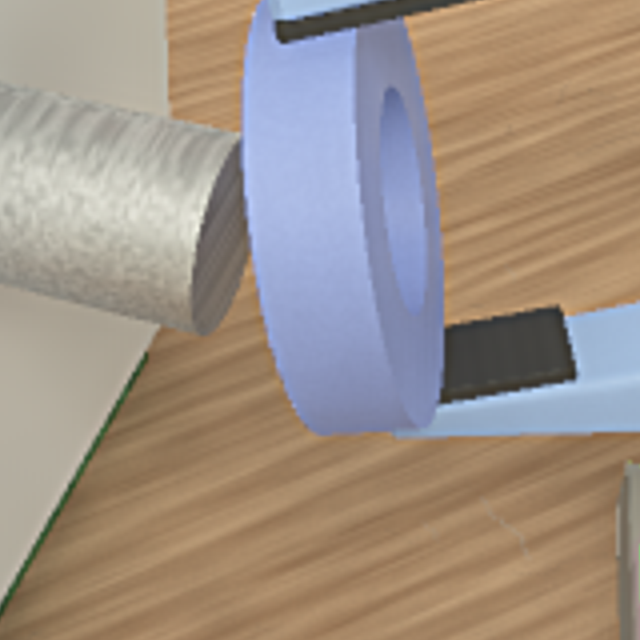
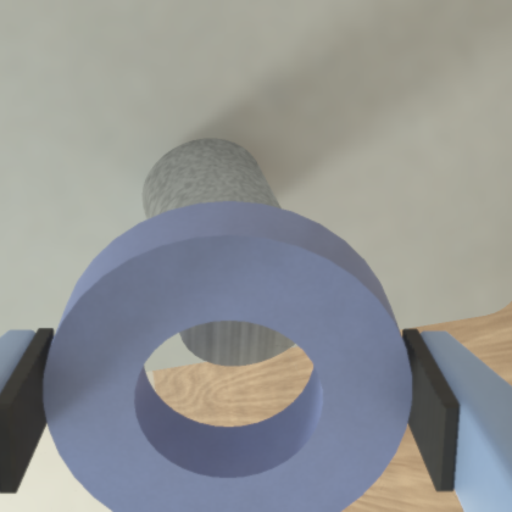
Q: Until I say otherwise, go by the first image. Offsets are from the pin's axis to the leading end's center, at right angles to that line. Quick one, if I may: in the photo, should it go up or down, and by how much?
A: Down, 4.9 mm

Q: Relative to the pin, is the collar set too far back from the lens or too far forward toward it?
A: Too far forward toward the lens, 4.1 mm.

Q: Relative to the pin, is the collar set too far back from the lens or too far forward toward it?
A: Too far forward toward the lens, 4.1 mm.

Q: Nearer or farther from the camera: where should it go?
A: farther

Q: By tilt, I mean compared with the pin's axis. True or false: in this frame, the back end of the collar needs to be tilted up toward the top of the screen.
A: False

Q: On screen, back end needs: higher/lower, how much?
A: Lower, 19°
